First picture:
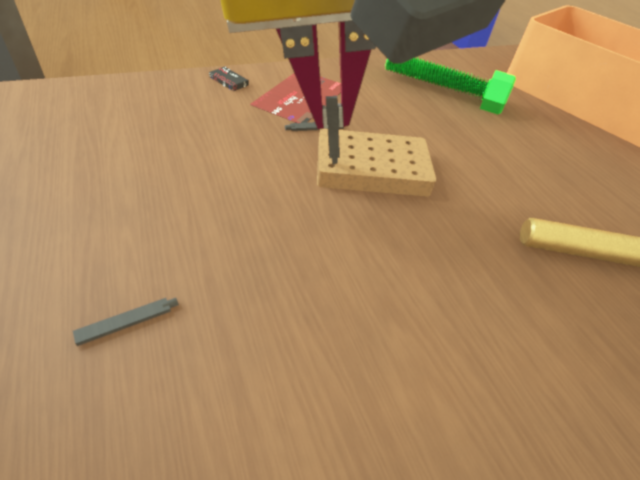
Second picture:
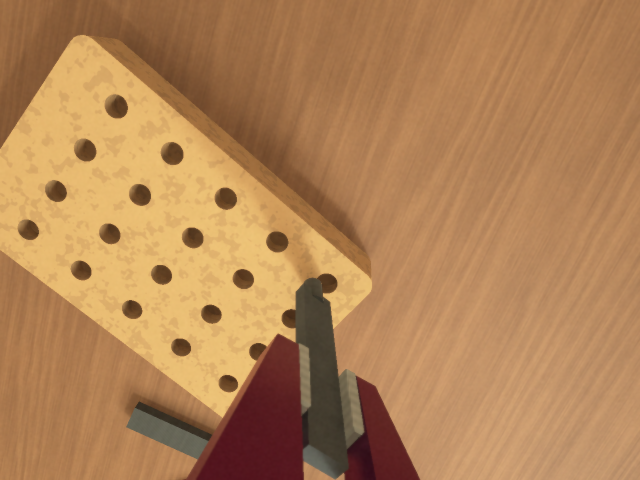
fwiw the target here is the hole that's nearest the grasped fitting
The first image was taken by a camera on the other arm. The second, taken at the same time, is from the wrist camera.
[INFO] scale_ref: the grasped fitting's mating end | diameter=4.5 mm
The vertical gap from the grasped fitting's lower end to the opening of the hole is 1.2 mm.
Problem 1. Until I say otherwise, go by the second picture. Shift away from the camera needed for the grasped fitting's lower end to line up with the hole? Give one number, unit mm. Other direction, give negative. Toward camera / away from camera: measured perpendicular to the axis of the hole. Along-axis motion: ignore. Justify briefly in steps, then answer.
The second picture: tip at x=312, y=285, hole at x=326, y=283
The first picture: tip at x=334, y=162, hole at x=331, y=165
Let g be the gap along the axis, d the offset away from the second picture's camera, and s the offset to the right in the second picture
s ≈ -3.1 mm
In the second picture it looks 1.0 mm out along the axis: 0.4 g + 0.92 d + 0.03 s = 1.0
In the first picture it looks 2.4 mm out along the axis: 0.8 g + 0.48 d - 0.36 s = 2.4
Solving: g = 1.2 mm, d = 0.7 mm
So: -0.7

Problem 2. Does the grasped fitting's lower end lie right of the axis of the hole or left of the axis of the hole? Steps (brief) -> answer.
Tip at x=312, y=285, hole at x=326, y=283
Gap along the axis ≈ 1.2 mm
Pushed straight in, it lands at x=312, y=283
Its miss has a component of 13.6 px left
Scale that way ≈ 4.34 px/mm
Offset = 13.6 / 4.34 = 3.1 mm
So: left

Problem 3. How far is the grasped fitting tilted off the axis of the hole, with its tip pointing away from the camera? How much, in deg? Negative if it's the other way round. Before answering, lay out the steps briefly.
Tip at x=312, y=285
30 mm back along its center line: x=317, y=372
If it were straight, that would be at x=297, y=355
The difference has a component of 14.9 px farther from the camera
At about 4.97 px/mm, that's 14.9 / 4.97 = 3.0 mm
Its rear end leans asin(3.0 / 30) = 6° that way, so its tip points closer to the camera
So: -6
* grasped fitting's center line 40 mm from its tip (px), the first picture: x=332, y=110
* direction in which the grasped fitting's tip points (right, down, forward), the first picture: [0.07, 0.69, 0.72]
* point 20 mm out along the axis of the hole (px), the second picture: x=320, y=324
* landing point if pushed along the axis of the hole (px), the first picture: x=334, y=163

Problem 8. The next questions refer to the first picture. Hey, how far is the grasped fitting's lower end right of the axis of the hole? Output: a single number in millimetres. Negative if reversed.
2.1

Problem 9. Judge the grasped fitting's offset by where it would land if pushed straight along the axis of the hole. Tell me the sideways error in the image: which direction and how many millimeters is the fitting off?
Right, 2.1 mm
